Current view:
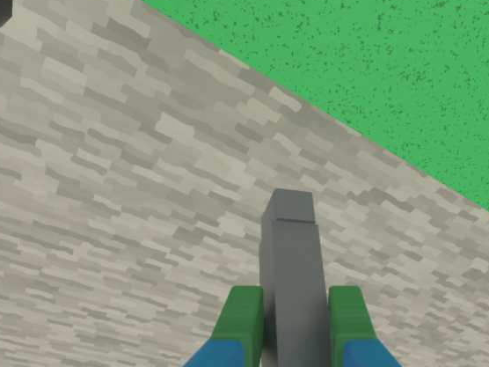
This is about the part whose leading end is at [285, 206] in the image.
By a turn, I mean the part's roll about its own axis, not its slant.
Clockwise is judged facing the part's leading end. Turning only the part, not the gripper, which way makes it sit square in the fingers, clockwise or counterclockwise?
clockwise
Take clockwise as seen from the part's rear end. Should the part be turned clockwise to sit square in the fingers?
no
